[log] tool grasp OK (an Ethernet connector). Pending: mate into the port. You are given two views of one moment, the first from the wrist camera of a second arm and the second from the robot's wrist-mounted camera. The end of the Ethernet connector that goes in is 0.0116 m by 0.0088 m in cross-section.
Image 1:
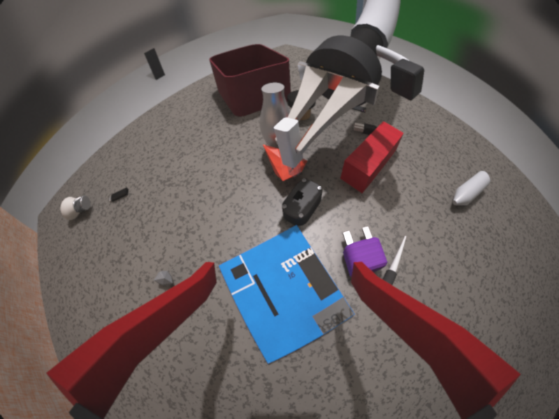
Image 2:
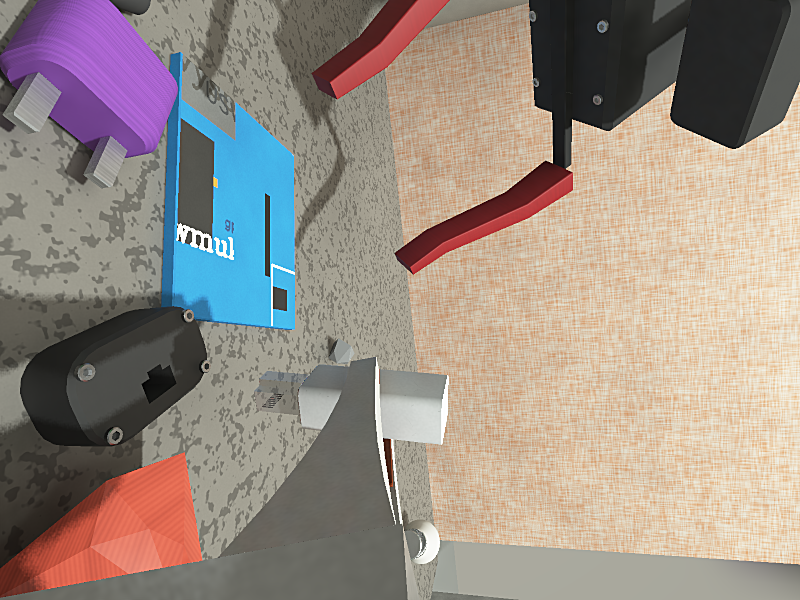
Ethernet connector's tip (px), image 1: [295, 171]
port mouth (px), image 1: [298, 195]
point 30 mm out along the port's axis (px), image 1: [298, 178]
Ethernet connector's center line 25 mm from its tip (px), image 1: [291, 152]
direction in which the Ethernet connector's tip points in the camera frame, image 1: [0.18, 0.55, 0.82]
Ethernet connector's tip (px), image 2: [264, 390]
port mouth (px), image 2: [159, 383]
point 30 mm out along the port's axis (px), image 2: [239, 381]
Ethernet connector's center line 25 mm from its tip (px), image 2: [342, 398]
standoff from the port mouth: 38.1 mm
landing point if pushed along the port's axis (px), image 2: [162, 393]
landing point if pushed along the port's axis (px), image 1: [295, 193]
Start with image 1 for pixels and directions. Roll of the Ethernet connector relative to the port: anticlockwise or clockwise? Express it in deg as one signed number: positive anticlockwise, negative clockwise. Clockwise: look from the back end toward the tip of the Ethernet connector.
-1
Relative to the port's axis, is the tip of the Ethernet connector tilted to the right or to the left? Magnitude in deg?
6 degrees right
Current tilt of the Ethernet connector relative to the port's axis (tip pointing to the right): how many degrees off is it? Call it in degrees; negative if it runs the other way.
6
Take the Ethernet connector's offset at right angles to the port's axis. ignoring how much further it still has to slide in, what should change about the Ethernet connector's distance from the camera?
make it closer
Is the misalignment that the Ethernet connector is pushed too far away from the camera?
Yes
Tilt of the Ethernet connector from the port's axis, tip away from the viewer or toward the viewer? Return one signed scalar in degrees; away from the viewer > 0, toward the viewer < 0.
-4
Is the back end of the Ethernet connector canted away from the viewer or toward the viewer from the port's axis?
away
